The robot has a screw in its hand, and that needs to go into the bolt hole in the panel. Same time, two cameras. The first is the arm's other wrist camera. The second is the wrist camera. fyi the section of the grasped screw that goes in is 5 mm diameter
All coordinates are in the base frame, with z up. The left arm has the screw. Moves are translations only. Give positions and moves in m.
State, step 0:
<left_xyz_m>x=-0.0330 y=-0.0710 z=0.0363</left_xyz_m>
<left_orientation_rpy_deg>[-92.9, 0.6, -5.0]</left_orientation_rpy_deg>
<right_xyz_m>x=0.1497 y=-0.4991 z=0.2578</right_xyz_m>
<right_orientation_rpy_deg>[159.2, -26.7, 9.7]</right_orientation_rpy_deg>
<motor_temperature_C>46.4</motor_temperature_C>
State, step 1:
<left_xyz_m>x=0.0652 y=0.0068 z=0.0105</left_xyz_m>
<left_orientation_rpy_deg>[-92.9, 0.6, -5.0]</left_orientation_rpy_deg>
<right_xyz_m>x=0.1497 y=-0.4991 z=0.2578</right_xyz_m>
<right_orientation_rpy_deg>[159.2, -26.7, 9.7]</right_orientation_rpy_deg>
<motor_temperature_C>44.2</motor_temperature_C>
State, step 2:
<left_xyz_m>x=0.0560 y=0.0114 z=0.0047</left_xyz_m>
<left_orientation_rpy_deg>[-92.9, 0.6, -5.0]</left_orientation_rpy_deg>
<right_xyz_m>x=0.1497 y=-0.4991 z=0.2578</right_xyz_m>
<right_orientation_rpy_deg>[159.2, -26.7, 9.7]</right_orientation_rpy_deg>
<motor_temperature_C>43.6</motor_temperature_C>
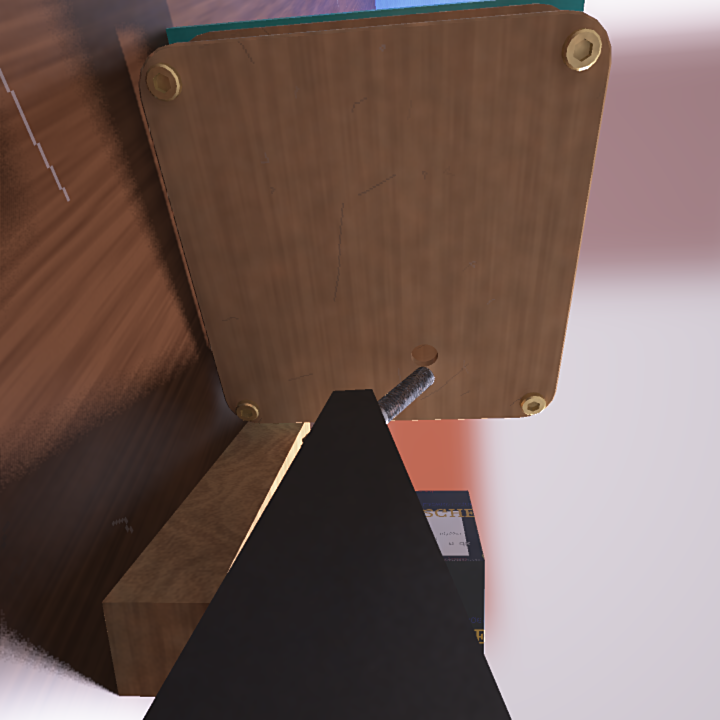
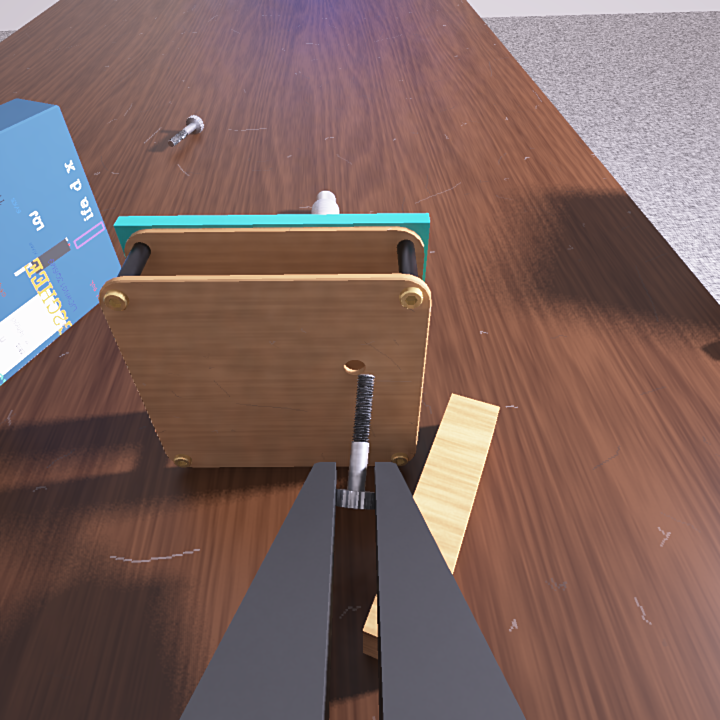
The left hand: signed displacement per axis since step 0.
x=0.0890 y=0.0824 z=-0.0316
